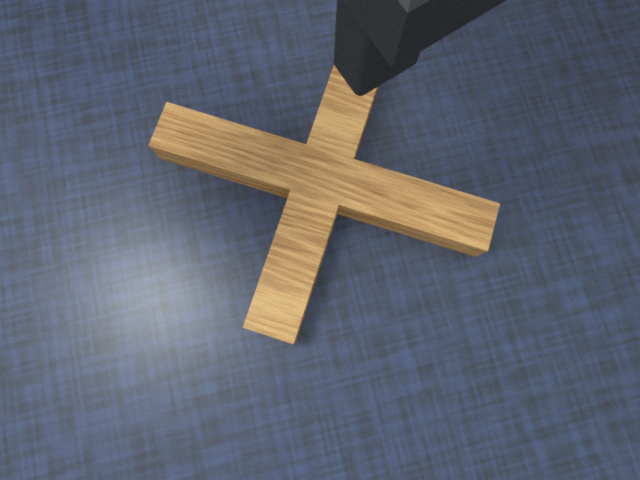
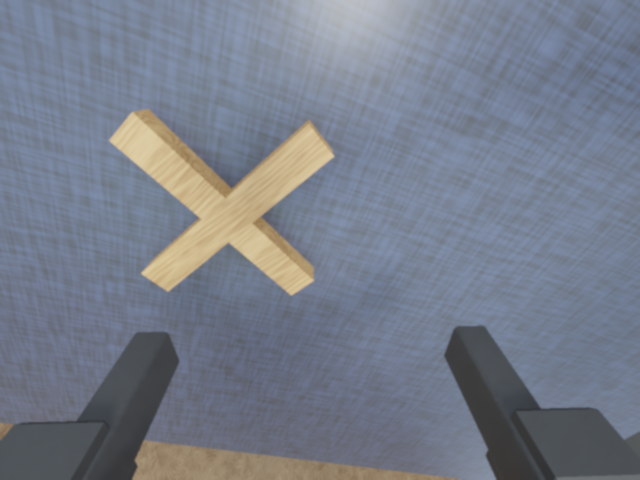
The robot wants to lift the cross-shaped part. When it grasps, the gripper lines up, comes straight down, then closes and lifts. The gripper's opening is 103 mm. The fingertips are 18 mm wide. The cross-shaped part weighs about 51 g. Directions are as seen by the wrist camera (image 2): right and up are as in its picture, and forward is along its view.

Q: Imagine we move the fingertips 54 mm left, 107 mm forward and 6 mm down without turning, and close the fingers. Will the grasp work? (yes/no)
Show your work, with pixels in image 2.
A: Open fingertips: (177, 300) and (313, 298)
Their height above the table: 6 mm
Way in: clear.
Between the pads: nothing. They close 2 mm to the side of it.
Answer: no

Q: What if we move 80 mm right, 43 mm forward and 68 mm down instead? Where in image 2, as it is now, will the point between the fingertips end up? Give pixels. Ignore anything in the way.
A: (465, 442)

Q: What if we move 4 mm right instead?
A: (322, 344)

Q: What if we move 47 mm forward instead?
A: (315, 312)

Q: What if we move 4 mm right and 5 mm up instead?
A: (323, 332)

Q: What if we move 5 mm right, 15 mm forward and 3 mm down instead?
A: (325, 337)

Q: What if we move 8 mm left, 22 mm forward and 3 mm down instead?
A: (297, 332)

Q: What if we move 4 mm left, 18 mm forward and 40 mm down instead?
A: (304, 420)
